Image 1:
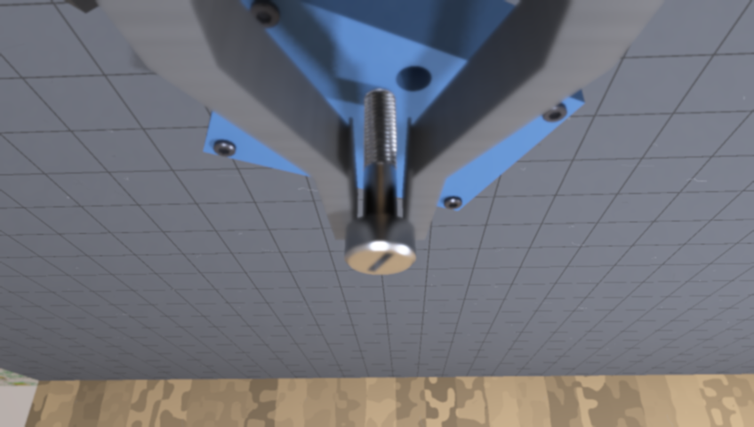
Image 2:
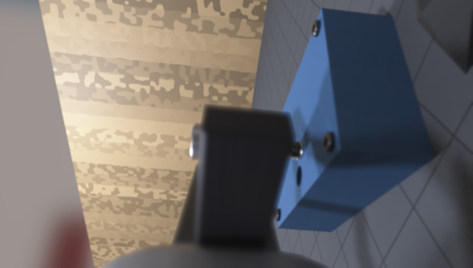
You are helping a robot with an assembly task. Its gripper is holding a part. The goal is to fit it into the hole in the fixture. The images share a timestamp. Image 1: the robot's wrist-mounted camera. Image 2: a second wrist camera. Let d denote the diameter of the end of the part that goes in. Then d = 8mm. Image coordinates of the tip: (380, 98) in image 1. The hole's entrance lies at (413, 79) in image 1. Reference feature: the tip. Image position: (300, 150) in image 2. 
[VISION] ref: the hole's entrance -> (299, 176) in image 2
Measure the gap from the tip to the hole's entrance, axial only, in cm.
0.02
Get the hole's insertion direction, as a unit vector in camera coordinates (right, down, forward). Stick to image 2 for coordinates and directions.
[0.99, 0.09, 0.06]
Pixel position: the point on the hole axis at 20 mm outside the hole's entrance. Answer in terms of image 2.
(251, 171)
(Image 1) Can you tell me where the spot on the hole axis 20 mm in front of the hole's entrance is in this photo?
(416, 145)
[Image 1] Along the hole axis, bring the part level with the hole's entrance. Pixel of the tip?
(380, 97)
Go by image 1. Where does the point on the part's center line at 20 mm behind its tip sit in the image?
(380, 162)
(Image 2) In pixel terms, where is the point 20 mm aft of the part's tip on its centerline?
(253, 146)
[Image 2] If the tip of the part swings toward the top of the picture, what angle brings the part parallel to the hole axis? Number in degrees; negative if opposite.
0
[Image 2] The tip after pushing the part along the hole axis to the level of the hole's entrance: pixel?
(300, 150)
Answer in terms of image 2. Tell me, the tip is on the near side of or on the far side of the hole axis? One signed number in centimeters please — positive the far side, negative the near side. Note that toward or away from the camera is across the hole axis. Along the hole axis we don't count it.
0.00
